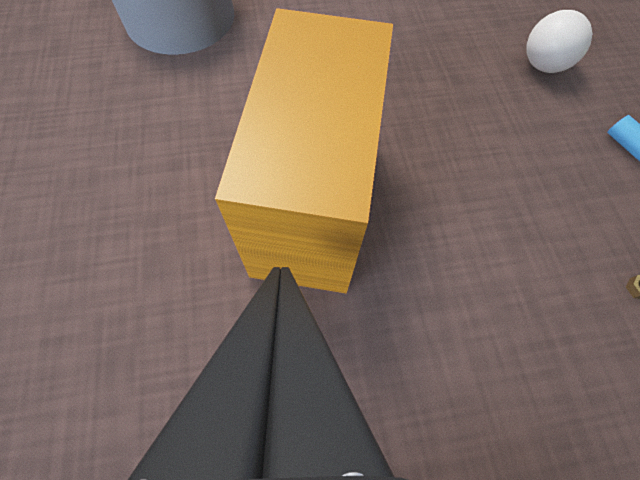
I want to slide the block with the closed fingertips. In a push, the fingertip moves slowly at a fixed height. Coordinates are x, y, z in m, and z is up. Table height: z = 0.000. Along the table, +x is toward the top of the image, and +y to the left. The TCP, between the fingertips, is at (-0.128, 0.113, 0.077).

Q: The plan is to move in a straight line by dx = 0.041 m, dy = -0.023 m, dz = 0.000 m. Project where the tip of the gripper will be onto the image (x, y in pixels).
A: (338, 194)

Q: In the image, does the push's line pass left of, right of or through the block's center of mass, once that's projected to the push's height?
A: Right of it

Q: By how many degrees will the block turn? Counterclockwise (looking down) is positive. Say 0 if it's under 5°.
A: 12

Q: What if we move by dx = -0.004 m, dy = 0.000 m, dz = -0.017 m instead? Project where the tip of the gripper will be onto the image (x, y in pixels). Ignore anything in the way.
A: (284, 305)

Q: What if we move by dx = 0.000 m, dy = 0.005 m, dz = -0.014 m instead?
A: (271, 293)
